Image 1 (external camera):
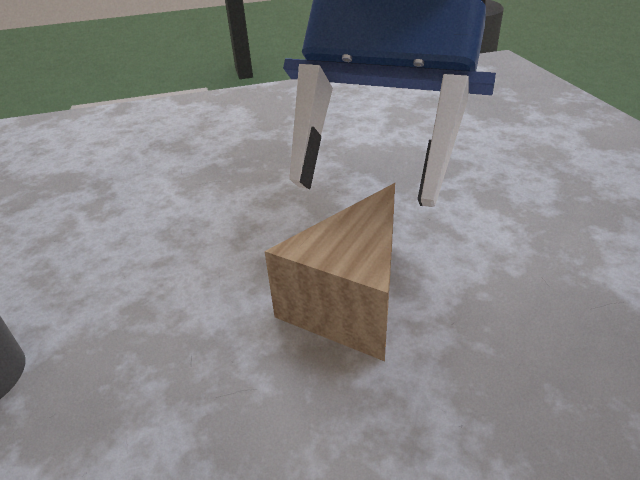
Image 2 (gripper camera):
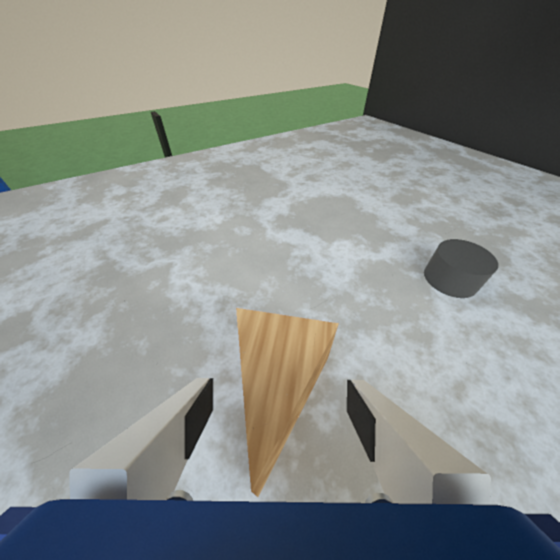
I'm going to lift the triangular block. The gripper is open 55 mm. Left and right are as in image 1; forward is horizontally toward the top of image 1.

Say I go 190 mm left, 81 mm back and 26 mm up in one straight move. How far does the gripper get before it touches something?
All the way
